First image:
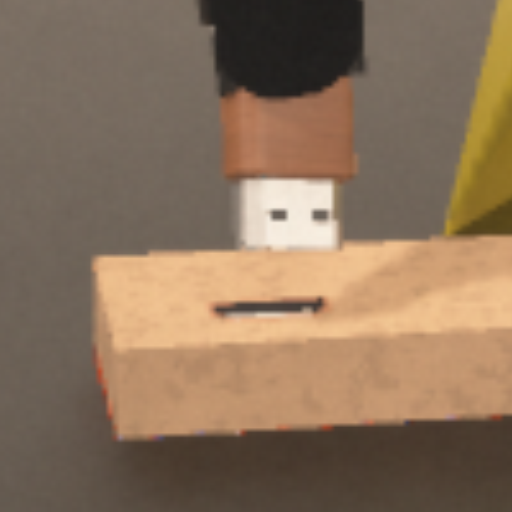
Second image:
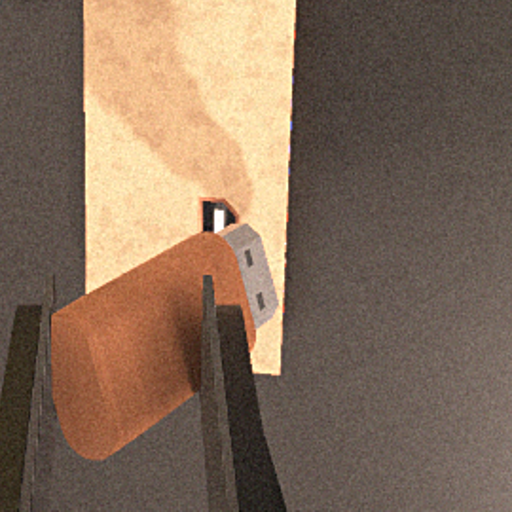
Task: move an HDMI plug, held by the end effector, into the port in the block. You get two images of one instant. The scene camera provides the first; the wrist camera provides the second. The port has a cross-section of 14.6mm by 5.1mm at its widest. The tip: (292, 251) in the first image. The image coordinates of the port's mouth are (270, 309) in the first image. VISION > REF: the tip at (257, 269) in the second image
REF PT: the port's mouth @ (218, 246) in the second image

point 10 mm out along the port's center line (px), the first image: (270, 237)
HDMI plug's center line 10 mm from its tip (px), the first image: (289, 172)
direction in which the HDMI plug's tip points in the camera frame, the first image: [0.04, 1.00, -0.05]
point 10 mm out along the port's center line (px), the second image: (212, 277)
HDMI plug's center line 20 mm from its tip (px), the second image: (174, 323)
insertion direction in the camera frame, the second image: [0.16, -0.26, 0.95]
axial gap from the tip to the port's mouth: 11 mm
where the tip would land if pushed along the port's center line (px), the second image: (260, 237)
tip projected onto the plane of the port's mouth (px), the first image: (292, 328)

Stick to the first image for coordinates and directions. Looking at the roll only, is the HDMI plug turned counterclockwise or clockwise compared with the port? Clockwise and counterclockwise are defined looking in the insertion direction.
counterclockwise

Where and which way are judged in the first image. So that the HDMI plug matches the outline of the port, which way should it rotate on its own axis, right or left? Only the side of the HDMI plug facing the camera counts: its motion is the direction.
left

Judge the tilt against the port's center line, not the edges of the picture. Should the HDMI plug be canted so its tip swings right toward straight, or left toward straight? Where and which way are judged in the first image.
Left

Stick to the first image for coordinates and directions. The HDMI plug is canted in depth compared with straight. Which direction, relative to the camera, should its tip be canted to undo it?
Away from the camera

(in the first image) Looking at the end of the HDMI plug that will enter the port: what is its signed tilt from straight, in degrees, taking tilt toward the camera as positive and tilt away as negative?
29°

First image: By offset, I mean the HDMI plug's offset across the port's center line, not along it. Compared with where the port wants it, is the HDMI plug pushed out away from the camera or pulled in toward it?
Pulled in

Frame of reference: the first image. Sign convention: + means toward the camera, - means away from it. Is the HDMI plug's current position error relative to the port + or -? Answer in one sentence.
The error is +.

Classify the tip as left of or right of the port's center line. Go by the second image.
right
